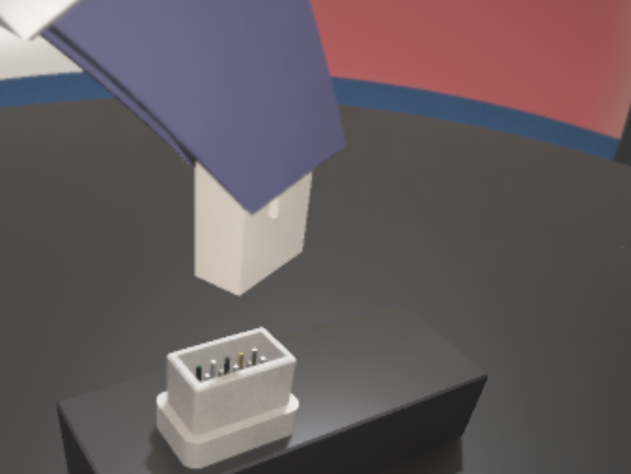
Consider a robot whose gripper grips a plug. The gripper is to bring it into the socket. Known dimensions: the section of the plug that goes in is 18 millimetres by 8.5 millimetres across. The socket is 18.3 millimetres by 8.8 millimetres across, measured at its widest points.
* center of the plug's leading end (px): (250, 264)
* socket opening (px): (232, 355)
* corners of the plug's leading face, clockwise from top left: (195, 277), (260, 235), (302, 252), (239, 297)
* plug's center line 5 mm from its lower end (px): (252, 237)
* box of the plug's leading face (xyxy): [195, 235, 302, 297]
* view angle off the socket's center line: 53 degrees
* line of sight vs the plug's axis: 58 degrees
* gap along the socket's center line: 19.7 mm
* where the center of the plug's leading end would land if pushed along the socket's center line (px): (241, 359)

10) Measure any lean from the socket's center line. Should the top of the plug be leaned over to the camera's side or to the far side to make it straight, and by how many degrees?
To the far side, 4 degrees.

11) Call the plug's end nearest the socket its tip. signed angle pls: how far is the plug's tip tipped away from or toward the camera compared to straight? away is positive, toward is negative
+4°

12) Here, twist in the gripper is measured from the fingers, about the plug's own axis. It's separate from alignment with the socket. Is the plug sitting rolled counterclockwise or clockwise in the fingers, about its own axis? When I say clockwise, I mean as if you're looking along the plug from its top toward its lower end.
counterclockwise

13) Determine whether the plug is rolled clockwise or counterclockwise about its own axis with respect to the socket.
counterclockwise

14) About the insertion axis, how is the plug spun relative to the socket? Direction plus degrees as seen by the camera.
CCW 22°

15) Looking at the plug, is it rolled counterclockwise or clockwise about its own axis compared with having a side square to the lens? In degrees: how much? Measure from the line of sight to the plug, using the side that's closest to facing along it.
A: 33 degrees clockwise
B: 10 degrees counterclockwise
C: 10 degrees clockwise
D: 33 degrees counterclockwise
A
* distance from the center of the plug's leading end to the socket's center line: 1.9 mm
